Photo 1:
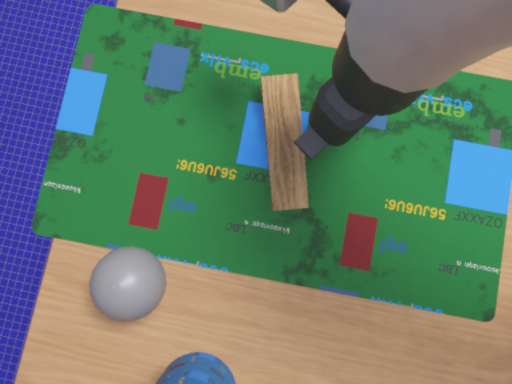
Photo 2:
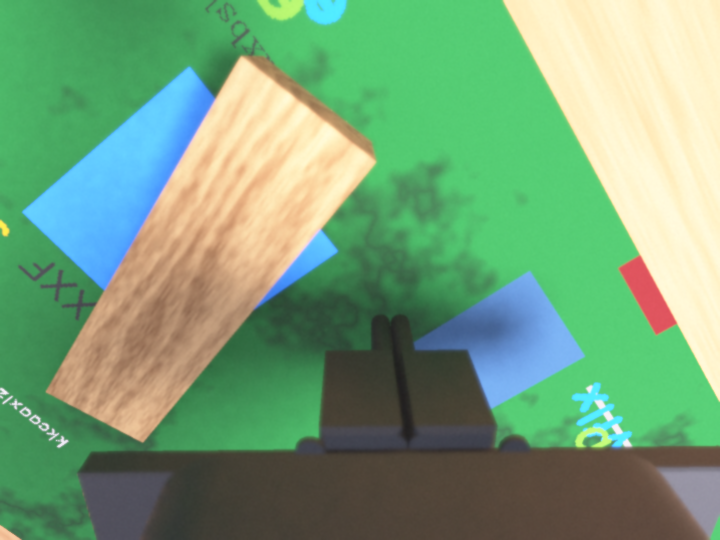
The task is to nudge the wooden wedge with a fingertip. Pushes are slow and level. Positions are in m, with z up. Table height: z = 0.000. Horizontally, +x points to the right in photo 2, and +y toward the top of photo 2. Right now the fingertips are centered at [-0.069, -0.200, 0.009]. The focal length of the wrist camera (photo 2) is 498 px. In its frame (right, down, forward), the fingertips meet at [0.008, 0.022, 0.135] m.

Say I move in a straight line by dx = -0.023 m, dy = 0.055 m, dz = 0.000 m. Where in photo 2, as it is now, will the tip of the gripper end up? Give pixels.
[291, 146]

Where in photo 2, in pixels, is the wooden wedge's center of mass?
[216, 245]

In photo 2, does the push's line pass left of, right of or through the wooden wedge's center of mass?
Right of it

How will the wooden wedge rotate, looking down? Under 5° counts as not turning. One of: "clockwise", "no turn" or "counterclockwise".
counterclockwise

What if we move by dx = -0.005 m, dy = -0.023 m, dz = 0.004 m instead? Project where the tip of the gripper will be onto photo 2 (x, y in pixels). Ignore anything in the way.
[370, 428]

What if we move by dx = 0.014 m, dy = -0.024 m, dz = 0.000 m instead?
[435, 421]
